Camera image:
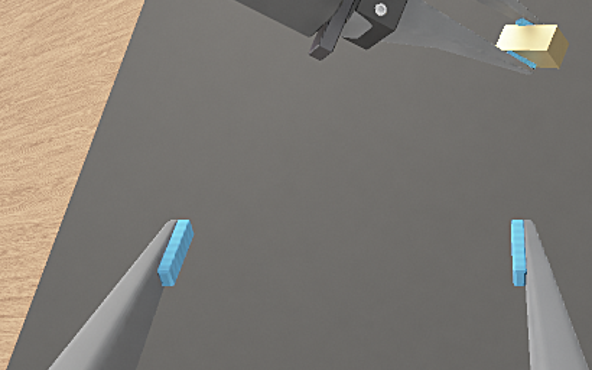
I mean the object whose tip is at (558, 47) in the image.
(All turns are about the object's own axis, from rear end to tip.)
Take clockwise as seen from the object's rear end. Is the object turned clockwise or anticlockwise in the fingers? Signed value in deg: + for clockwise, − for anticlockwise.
-6
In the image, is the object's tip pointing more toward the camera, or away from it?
Toward
